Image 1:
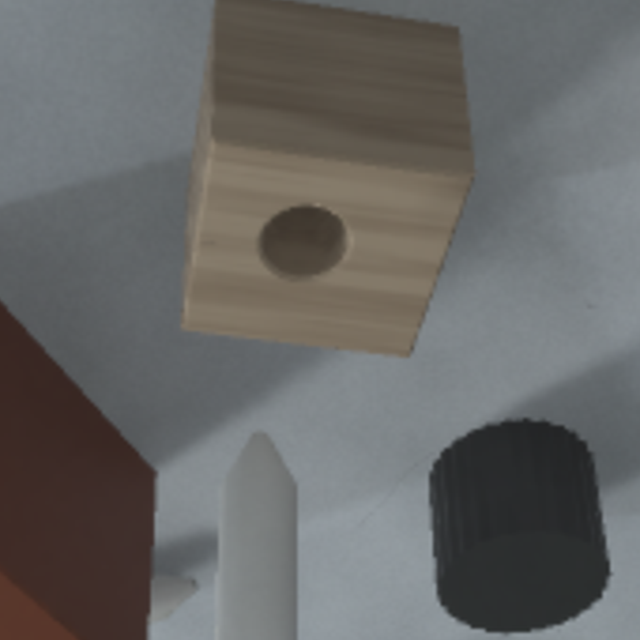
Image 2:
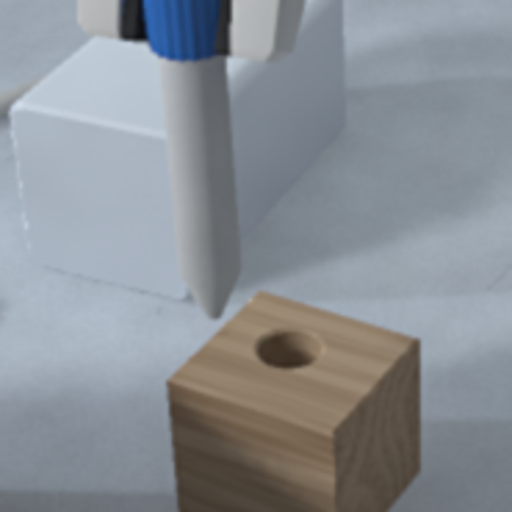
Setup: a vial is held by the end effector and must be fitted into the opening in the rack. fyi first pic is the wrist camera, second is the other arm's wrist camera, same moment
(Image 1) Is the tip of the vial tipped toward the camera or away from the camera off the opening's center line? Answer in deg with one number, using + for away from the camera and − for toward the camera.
-0.4

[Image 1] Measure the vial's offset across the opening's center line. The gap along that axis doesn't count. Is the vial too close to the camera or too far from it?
Too far

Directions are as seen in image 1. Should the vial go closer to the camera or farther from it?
Closer

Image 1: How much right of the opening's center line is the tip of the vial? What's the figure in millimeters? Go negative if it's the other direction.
-5.5
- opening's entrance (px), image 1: [305, 245]
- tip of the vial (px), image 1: [259, 437]
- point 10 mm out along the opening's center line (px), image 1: [306, 305]
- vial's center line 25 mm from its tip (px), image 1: [256, 607]
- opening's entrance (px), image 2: [289, 347]
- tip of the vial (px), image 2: [214, 315]
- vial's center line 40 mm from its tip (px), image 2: [193, 72]
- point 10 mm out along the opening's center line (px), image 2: [286, 295]
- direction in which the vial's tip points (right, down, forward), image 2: [0.05, 0.83, 0.56]
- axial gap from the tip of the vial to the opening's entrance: 15.3 mm
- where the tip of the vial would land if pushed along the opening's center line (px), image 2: [220, 399]
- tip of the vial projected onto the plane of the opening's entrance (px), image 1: [260, 345]
